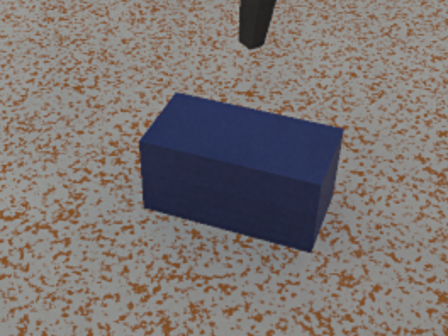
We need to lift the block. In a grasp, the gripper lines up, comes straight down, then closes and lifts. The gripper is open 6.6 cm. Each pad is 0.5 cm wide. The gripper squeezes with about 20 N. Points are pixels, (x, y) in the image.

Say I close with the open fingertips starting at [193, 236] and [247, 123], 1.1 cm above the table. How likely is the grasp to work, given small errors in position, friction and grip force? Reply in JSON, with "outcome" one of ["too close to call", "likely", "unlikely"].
{"outcome": "likely"}
